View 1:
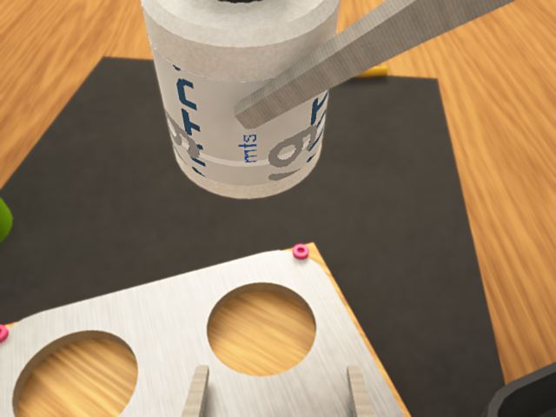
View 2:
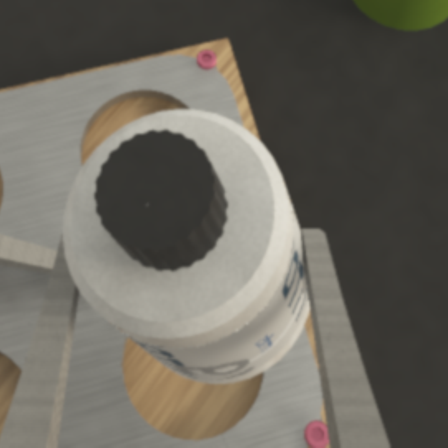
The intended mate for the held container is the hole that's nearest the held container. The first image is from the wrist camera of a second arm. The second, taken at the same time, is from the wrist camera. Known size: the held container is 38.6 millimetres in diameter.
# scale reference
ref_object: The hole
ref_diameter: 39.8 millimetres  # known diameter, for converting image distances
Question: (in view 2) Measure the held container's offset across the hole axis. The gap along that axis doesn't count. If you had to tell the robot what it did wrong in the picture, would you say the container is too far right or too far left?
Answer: I'd say it's too far right.
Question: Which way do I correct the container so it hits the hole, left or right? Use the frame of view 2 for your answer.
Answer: left
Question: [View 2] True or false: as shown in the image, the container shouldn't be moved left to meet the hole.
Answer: False
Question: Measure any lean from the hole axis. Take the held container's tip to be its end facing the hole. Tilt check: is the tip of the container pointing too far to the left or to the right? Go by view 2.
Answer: right
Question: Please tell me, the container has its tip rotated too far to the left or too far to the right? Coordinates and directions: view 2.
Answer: Too far to the right.
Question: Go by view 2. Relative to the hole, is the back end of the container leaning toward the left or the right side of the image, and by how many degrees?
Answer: Toward the left side, 11 degrees
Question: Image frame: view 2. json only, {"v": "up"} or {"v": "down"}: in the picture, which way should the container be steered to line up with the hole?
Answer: {"v": "down"}
